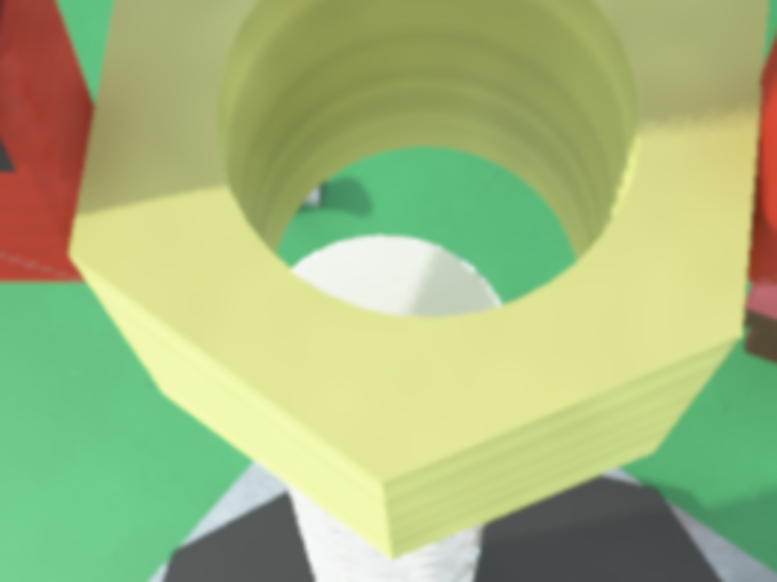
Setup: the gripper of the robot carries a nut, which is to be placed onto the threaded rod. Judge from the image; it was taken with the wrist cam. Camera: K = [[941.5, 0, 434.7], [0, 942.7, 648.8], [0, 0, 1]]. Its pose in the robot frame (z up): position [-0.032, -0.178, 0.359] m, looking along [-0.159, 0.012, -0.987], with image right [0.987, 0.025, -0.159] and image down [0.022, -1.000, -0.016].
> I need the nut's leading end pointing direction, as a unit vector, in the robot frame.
[-0.17, -0.11, -0.98]
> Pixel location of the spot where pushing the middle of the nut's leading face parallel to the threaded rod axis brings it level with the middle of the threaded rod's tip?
[424, 354]
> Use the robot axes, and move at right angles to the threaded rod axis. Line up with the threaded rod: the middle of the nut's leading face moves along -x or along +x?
-x
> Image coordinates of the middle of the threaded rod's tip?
[383, 340]
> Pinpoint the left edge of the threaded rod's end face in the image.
[261, 342]
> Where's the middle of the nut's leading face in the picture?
[425, 290]
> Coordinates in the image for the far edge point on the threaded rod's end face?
[382, 237]
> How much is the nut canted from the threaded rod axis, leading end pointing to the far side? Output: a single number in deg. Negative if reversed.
8
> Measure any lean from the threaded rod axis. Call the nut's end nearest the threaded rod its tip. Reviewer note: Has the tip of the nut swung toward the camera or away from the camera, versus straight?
The tip has swung 8° away from the camera.
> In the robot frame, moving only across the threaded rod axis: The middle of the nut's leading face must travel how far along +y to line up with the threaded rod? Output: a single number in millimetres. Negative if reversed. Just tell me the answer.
1.2
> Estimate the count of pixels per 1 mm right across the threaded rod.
11.2
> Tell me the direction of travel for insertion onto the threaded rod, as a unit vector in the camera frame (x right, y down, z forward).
[-0.02, 0.26, 0.97]
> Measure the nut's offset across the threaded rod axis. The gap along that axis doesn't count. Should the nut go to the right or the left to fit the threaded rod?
It should go to the left.
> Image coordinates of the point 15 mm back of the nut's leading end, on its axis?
[427, 173]
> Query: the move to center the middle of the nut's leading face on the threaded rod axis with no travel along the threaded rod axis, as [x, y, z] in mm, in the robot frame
[-3.7, 1.2, 0.3]
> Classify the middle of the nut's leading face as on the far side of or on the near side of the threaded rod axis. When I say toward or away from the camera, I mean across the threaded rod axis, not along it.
near side
